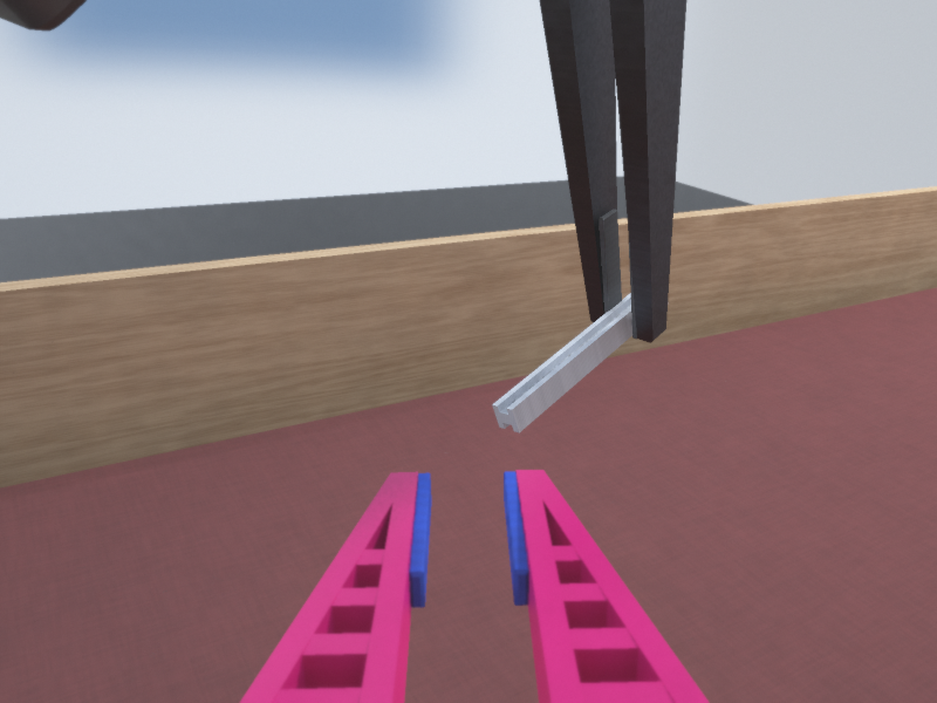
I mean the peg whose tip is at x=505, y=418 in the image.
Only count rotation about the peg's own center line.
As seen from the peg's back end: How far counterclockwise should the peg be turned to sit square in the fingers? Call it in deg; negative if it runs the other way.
11

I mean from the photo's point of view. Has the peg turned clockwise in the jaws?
No

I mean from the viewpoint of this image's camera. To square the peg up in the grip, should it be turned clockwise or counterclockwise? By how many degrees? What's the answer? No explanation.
Clockwise, 11 deg
